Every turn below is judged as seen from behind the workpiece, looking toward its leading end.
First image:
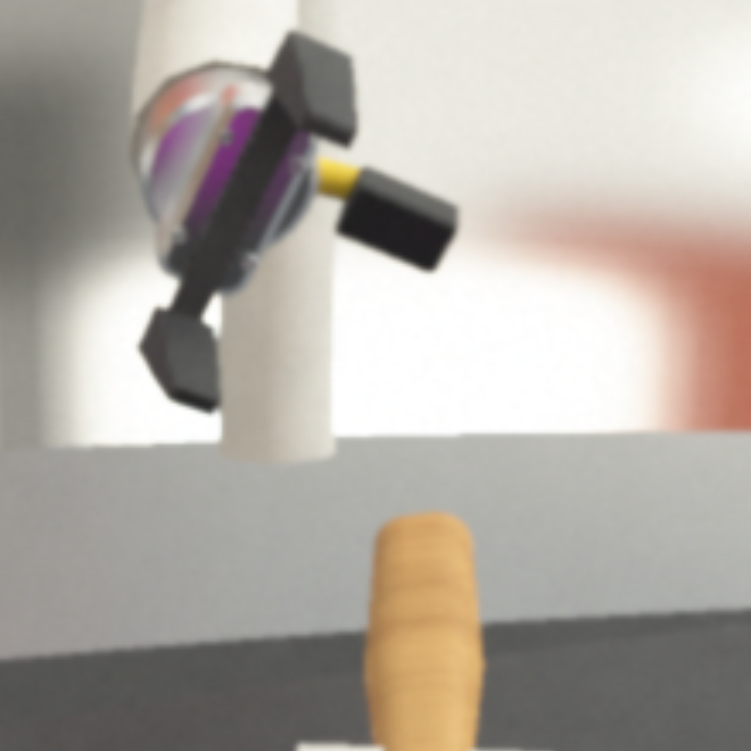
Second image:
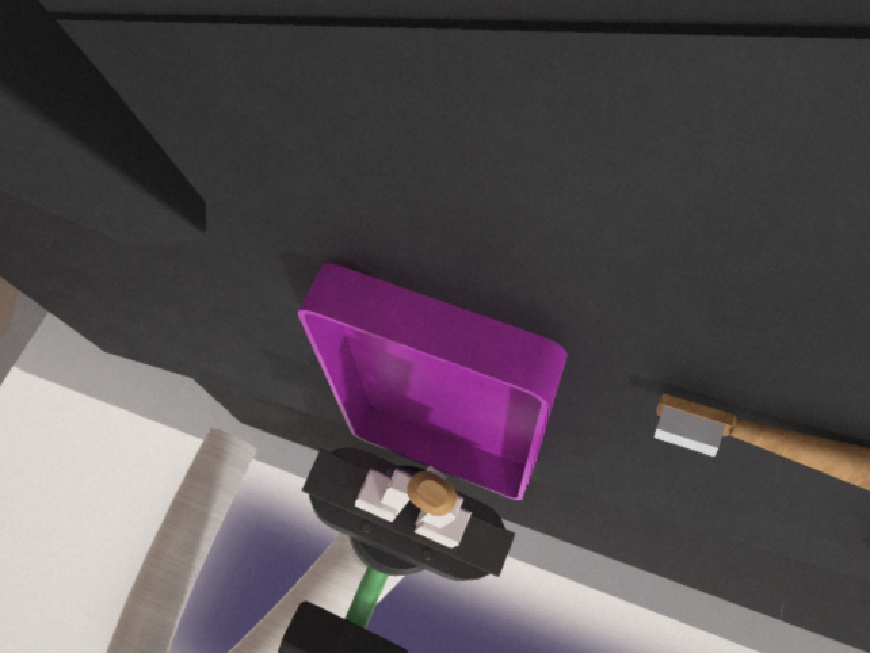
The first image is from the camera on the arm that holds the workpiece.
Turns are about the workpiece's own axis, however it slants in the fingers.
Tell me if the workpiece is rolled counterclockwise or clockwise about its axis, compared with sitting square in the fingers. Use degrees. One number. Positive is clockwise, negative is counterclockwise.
-9

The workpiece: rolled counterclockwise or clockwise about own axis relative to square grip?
Counterclockwise
